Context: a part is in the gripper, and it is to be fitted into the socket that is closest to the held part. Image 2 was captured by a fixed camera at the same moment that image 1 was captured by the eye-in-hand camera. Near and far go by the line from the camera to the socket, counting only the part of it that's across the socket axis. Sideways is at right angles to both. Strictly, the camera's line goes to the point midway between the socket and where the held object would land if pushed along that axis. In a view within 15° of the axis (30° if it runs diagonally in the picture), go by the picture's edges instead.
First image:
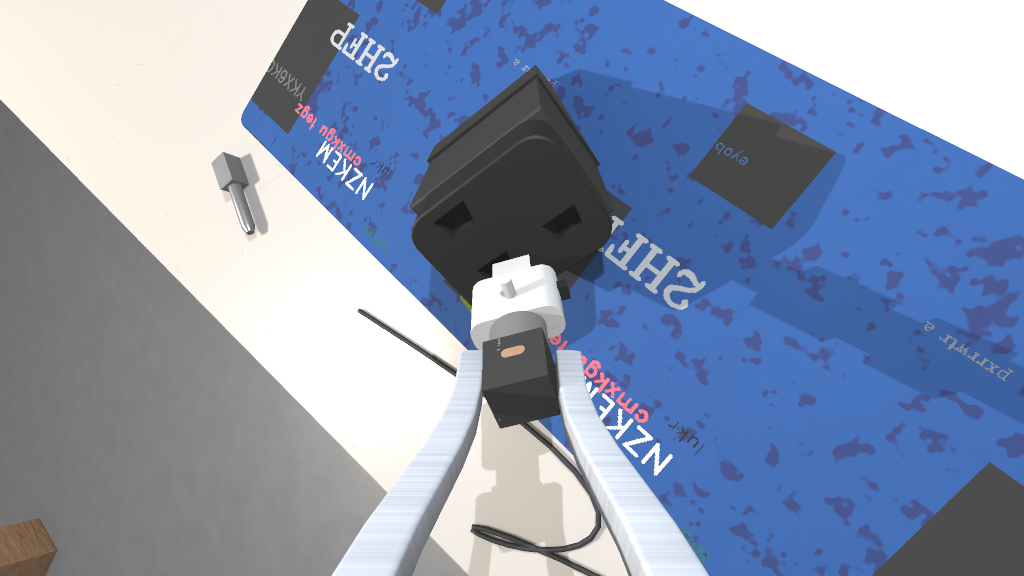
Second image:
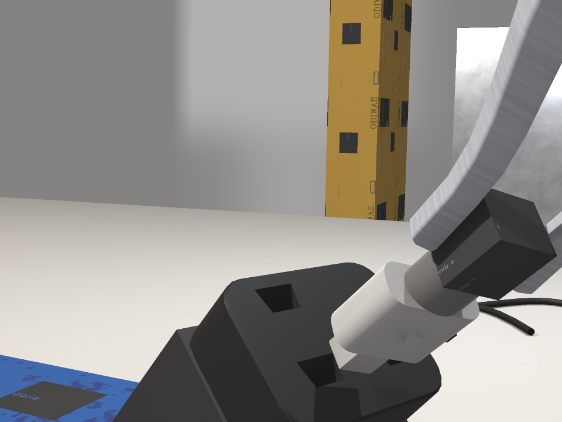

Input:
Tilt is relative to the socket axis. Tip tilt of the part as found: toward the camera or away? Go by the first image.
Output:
As found, the tip is tilted 4.0° toward the camera.

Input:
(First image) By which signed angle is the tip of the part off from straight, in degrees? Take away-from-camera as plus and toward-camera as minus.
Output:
-4.0°

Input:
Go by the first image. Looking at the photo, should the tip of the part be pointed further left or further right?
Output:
It should be pointed further right.

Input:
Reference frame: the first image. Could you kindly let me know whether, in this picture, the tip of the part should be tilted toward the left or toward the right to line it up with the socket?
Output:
The tip should be tilted toward the right.

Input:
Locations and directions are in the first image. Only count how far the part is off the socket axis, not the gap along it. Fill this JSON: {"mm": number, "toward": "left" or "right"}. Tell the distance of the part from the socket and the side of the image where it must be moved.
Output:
{"mm": 6.2, "toward": "left"}

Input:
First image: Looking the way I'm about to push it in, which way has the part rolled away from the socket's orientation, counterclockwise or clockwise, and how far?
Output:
Clockwise, 20.6°.

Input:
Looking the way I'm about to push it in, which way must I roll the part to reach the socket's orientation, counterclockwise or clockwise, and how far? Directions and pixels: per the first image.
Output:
Counterclockwise, 20.6°.

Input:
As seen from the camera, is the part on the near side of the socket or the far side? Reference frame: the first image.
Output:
near

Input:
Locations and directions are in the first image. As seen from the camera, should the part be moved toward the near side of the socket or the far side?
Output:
far

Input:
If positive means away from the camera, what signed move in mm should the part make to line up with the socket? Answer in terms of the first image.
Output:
+3.8 mm
